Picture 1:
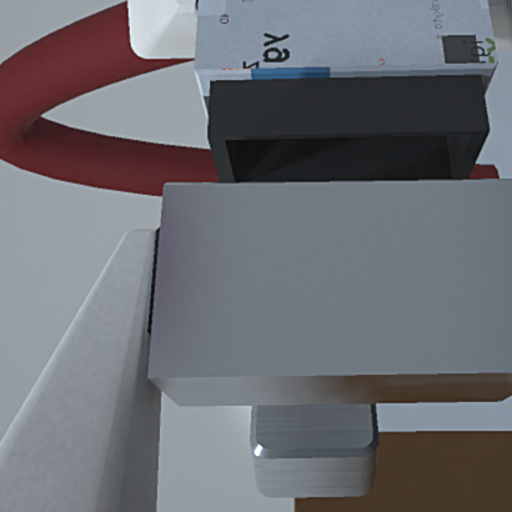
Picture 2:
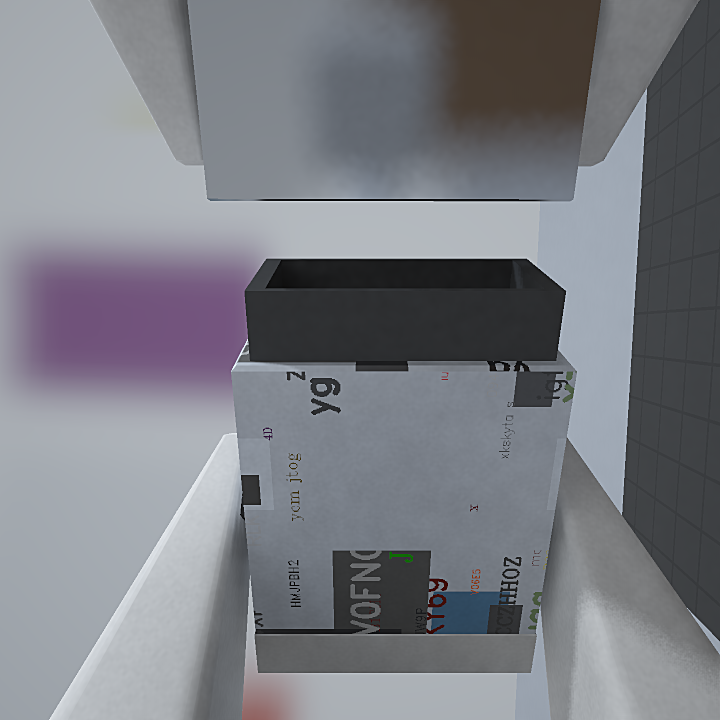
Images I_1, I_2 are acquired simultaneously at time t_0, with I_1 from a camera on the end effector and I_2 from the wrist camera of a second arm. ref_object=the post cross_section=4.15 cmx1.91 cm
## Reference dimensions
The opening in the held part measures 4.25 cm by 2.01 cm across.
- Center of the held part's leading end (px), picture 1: (337, 214)
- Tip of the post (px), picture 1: (345, 162)
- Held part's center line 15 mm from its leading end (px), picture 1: (341, 317)
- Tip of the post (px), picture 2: (400, 272)
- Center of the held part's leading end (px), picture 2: (386, 190)
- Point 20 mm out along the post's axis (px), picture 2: (404, 122)
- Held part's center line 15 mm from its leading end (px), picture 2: (388, 75)
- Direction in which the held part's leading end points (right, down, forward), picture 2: [0.00, 0.92, 0.38]
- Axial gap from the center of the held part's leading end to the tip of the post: 10.8 mm
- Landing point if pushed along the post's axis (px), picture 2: (385, 264)
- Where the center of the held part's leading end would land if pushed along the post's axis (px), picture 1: (334, 147)
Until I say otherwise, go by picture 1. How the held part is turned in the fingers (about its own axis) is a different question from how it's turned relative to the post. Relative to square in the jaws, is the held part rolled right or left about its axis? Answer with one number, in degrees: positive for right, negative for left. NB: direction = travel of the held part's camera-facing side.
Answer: 0
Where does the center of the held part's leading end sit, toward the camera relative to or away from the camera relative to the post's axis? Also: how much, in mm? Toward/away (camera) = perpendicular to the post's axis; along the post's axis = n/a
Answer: Toward, 5.4 mm
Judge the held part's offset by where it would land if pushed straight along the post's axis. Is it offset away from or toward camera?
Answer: Toward
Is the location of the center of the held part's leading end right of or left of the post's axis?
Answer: Left
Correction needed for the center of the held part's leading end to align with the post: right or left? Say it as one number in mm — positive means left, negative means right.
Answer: -1.6
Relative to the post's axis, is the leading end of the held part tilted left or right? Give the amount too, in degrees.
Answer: 0°
